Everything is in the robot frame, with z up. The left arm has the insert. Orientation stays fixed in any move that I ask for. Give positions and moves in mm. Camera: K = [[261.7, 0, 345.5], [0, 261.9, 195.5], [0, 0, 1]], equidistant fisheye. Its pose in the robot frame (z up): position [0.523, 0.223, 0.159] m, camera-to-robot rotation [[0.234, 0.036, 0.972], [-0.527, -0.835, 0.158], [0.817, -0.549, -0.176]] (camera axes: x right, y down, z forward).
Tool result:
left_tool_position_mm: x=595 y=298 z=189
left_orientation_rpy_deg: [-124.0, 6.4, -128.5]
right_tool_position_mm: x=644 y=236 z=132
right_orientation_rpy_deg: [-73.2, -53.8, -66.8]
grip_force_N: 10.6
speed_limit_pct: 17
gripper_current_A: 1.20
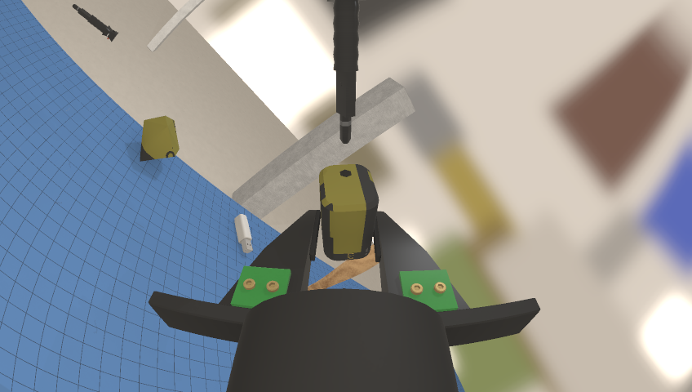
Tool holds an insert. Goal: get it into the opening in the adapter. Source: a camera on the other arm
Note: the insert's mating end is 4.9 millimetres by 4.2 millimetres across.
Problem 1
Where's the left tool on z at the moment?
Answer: 189
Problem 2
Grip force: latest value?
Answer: 10.6 N
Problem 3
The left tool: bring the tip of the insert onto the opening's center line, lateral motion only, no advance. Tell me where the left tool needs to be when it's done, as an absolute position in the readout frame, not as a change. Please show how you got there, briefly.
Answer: Now at x=595 y=298 z=189
Move by x=-9 y=-9 z=-3
x: 595 - 9 = 586
y: 298 - 9 = 289
z: 189 - 3 = 186
Answer: x=586 y=289 z=186
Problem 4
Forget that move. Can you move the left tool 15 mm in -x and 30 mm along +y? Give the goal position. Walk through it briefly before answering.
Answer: Now at x=595 y=298 z=189
Move by x=-15 y=30 z=0
x: 595 - 15 = 580
y: 298 + 30 = 328
z: 189 + 0 = 189
Answer: x=580 y=328 z=189
